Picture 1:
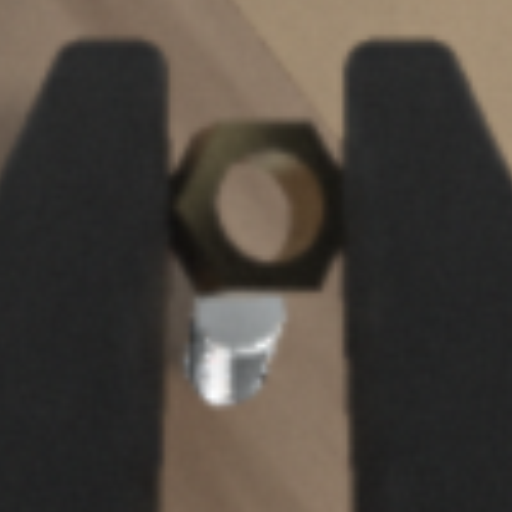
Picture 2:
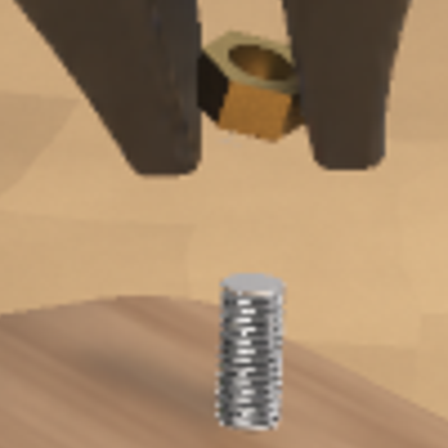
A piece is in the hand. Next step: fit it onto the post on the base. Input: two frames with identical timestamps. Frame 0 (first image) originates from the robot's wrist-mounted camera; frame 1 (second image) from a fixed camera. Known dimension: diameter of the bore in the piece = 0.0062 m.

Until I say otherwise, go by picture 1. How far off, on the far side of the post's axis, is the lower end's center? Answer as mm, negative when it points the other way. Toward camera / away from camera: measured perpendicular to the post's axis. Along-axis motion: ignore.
0
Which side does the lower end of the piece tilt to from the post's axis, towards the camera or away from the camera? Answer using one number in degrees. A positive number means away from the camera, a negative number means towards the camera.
+9
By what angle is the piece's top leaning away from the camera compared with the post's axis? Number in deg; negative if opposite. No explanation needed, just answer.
-9
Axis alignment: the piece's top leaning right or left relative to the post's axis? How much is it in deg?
Right, 18°
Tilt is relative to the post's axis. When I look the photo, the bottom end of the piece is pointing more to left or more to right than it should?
left
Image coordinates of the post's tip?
(240,308)
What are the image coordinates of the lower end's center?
(240,216)
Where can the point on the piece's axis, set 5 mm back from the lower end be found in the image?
(270,206)
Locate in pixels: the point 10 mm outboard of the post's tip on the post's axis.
(252,259)
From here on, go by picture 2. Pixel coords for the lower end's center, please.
(245,110)
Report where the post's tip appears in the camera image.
(252,282)
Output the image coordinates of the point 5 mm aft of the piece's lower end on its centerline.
(261,63)
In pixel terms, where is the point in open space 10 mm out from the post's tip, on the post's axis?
(256,176)
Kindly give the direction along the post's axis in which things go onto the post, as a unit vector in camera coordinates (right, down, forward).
[-0.02, 0.96, 0.29]
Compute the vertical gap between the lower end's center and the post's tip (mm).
16 mm
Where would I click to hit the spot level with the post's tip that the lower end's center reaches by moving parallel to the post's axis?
(239,279)
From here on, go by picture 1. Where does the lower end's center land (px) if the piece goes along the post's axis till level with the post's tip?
(221,298)
